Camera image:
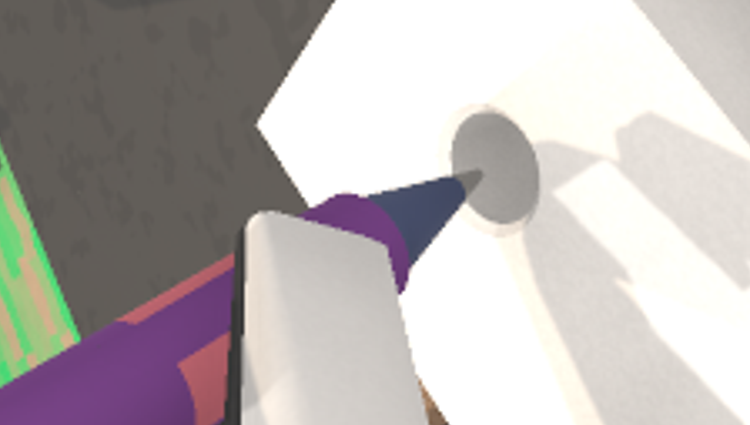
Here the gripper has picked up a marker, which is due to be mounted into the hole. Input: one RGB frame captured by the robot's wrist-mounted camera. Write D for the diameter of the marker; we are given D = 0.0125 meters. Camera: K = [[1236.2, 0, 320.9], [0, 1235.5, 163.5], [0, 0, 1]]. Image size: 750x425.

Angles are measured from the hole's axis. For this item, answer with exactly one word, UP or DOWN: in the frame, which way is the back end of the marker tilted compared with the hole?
DOWN
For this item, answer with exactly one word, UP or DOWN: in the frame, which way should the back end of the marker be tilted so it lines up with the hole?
UP
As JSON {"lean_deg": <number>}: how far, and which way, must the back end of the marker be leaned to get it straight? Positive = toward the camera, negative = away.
{"lean_deg": -4.2}
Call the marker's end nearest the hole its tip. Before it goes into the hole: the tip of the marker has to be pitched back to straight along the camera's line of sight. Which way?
Toward the lens
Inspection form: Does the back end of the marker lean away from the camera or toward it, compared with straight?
The back end leans 4.2° toward the camera.
